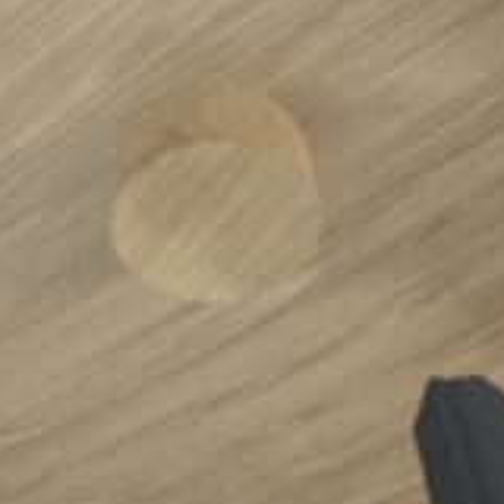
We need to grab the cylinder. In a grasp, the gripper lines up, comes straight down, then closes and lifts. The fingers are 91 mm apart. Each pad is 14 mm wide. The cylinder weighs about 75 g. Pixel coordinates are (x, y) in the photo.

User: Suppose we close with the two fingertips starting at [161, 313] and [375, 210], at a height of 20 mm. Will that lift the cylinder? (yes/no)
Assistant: no
